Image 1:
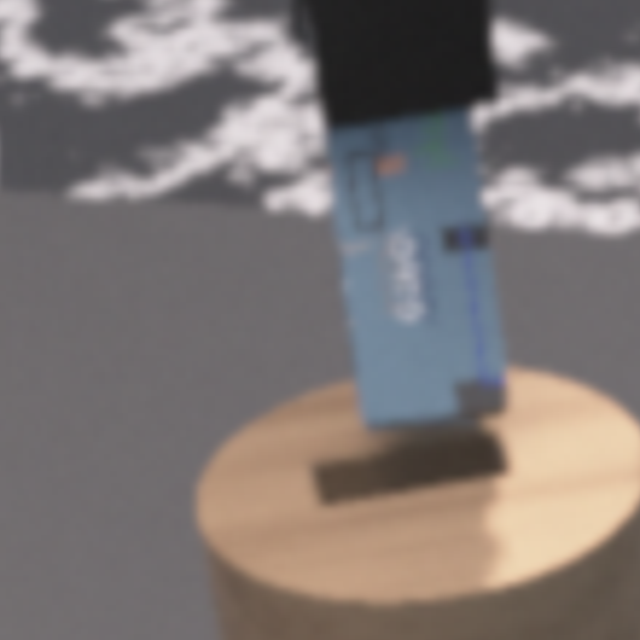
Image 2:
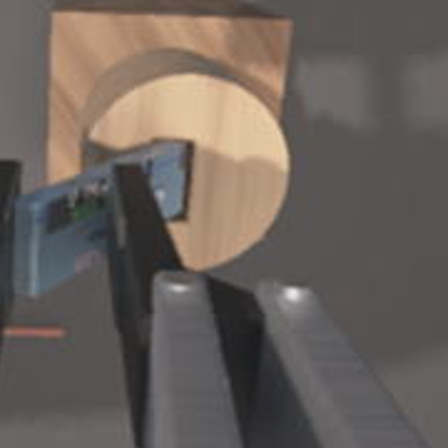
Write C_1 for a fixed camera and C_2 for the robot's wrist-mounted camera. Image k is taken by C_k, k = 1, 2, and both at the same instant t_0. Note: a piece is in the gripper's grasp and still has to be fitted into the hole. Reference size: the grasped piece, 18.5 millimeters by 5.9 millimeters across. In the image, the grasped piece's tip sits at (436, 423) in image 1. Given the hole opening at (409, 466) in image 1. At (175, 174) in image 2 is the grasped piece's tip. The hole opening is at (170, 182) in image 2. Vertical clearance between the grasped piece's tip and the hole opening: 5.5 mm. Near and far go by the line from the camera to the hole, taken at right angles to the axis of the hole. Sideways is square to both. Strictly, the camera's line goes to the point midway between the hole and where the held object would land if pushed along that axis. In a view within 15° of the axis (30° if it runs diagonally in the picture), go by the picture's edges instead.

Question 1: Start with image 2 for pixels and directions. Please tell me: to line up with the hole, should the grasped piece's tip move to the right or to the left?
left

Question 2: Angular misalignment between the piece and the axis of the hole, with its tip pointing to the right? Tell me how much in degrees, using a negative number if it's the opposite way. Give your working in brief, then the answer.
Tip at (175, 174)
50 mm back along its center line: (73, 224)
If it were straight, that would be at (209, 256)
The difference has a component of 115.5 px to the left
At about 4.9 px/mm, that's 115.5 / 4.9 = 23.6 mm
Its rear end leans asin(23.6 / 50) = 28° that way, so its tip points to the right
So: 28

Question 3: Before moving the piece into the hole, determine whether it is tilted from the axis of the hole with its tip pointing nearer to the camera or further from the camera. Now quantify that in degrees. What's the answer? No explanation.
further, 18°

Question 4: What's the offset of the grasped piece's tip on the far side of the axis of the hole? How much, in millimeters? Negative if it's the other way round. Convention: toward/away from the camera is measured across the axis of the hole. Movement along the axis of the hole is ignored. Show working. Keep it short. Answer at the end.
Image 2: tip at (175, 174), hole at (170, 182)
Image 1: tip at (436, 423), hole at (409, 466)
Let g be the gap along the axis, d the offset away from image 2's camera, and s the offset to the right in image 2
s ≈ 1.8 mm
In image 2 it looks -1.5 mm out along the axis: 0.36 g + 0.93 d - 0.01 s = -1.5
In image 1 it looks 4.9 mm out along the axis: 0.87 g - 0.25 d - 0.43 s = 4.9
Solving: g = 5.5 mm, d = -3.7 mm
So: -3.7

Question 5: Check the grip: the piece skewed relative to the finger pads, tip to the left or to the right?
right
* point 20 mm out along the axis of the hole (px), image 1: (390, 326)
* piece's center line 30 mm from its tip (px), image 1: (405, 184)
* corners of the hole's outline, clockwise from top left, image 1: (309, 460), (494, 429), (509, 472), (321, 504)
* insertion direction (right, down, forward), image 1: [0.07, 0.79, 0.60]
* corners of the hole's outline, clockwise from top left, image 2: (153, 139), (195, 141), (187, 222), (147, 221)
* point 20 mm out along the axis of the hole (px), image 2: (181, 209)
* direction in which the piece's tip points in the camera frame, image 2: [0.54, -0.21, 0.82]
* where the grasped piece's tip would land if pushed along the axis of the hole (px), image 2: (172, 167)
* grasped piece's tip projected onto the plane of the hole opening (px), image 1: (441, 461)
